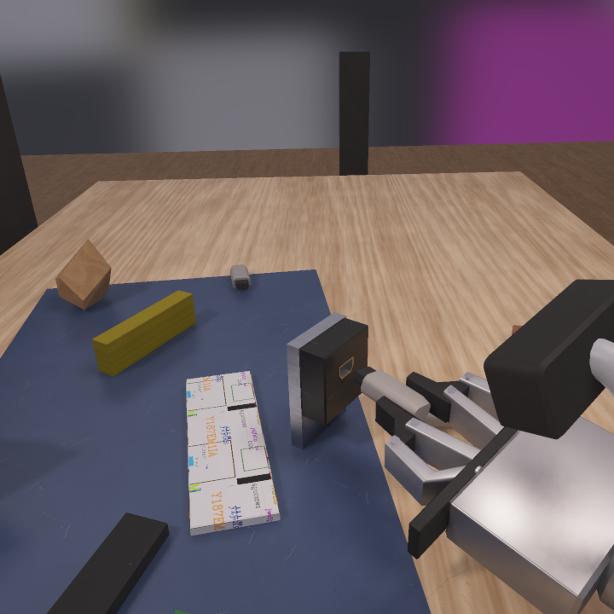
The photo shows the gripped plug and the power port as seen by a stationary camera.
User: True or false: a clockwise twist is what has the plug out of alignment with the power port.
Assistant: True

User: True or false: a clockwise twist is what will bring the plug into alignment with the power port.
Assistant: False

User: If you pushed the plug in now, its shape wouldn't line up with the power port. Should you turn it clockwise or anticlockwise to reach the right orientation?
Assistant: Turn it anticlockwise.

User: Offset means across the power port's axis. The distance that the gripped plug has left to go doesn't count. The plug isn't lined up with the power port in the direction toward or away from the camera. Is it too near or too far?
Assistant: Too near

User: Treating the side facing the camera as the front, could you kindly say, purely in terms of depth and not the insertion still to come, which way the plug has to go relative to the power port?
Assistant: Toward the back

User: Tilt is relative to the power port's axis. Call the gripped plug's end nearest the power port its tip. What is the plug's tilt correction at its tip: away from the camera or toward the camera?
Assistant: The tip needs 4° toward the camera.

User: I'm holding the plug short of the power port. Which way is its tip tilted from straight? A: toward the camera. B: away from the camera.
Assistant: B

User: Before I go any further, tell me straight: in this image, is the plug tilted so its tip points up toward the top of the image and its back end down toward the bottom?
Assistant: Yes
